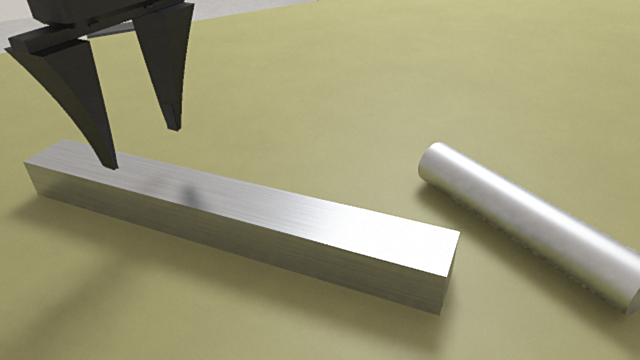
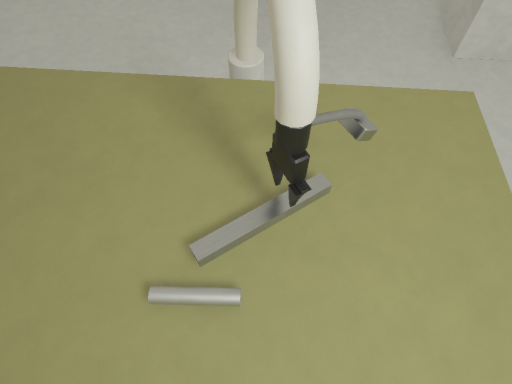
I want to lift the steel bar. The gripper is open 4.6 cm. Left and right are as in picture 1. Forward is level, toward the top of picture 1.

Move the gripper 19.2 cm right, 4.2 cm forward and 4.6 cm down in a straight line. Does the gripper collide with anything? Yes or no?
Yes
